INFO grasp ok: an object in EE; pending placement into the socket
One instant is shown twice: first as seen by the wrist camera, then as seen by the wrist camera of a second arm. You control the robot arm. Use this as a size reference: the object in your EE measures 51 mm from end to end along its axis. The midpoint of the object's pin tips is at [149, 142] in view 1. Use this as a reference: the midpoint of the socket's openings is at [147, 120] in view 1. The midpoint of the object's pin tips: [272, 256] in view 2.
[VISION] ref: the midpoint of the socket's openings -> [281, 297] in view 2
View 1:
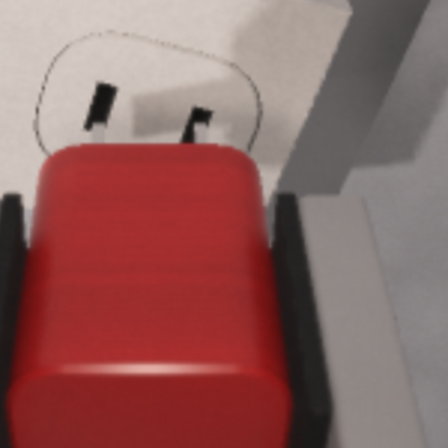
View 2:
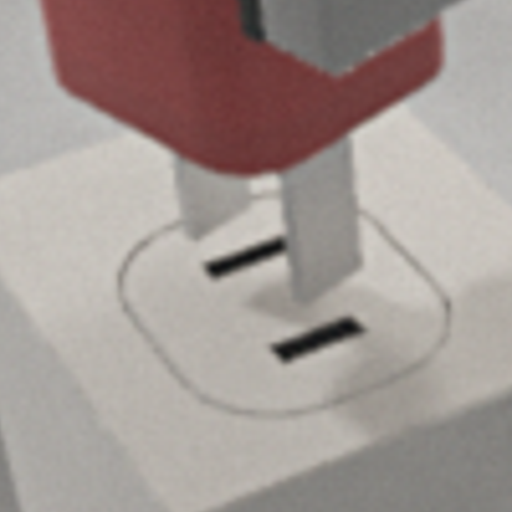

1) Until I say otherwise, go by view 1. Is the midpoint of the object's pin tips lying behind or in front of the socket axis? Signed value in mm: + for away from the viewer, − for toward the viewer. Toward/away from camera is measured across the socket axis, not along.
1
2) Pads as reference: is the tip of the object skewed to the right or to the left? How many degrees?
0 degrees
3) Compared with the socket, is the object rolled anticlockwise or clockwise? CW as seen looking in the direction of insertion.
anticlockwise
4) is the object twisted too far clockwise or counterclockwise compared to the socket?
counterclockwise
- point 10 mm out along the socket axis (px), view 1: [147, 163]
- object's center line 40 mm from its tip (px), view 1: [149, 368]
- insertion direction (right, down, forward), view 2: [0.05, 0.71, 0.70]
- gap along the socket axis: 5 mm
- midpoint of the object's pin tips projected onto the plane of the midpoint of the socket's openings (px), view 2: [278, 301]
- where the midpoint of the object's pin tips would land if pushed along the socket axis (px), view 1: [149, 123]
